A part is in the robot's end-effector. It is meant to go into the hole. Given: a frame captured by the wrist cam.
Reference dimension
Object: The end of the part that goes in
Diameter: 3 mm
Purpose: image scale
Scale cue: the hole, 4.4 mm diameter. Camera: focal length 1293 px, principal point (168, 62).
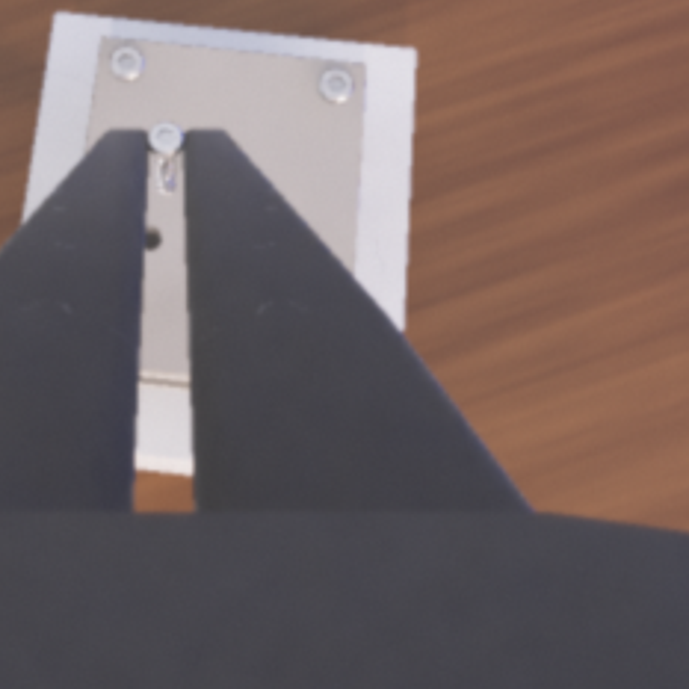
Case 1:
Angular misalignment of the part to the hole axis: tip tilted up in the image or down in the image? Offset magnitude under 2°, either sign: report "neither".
neither
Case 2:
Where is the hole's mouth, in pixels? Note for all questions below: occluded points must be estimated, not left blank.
(149, 238)
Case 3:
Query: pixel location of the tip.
(165, 185)
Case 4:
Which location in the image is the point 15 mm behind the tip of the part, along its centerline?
(165, 155)
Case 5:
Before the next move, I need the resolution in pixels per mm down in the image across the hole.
5.7
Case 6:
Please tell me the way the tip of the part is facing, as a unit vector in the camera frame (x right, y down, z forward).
[0.00, 0.37, 0.93]
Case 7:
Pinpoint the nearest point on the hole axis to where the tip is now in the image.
(146, 182)
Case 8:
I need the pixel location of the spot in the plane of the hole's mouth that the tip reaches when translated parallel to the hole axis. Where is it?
(166, 241)
